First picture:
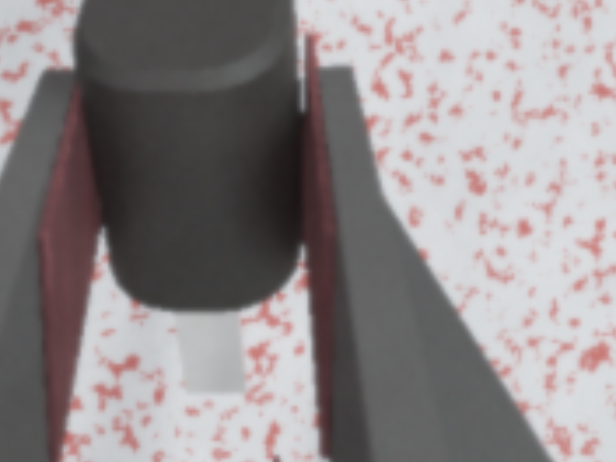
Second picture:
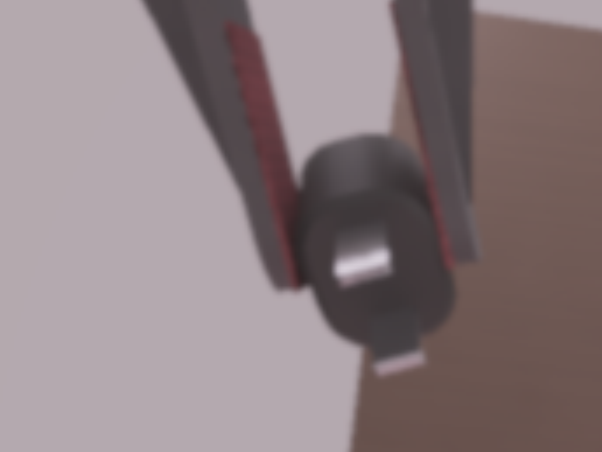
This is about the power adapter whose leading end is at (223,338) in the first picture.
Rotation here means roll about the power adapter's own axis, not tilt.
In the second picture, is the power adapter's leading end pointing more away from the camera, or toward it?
Toward
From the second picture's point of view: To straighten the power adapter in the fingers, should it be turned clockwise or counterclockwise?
Clockwise
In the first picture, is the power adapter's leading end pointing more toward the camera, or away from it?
Away
